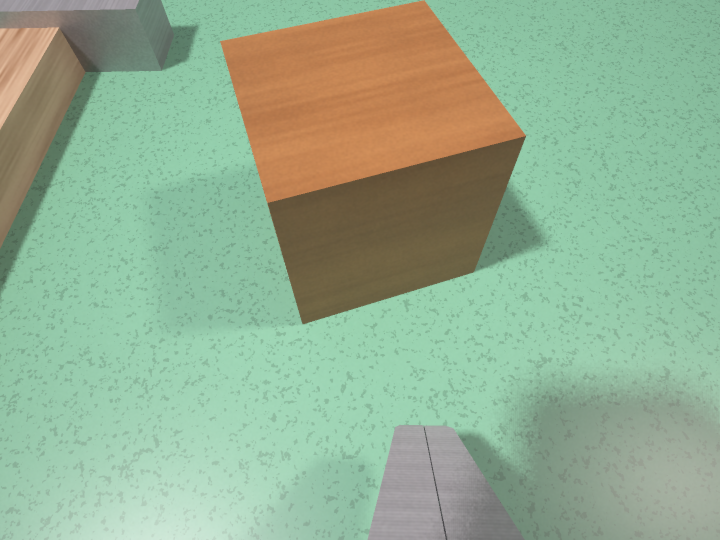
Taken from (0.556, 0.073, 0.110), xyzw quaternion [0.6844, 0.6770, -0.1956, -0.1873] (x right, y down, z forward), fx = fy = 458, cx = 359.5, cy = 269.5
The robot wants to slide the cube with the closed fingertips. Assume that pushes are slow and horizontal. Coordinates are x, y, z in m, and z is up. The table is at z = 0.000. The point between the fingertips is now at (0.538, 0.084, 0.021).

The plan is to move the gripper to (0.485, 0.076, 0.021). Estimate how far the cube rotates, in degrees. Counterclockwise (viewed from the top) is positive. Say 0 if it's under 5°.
0
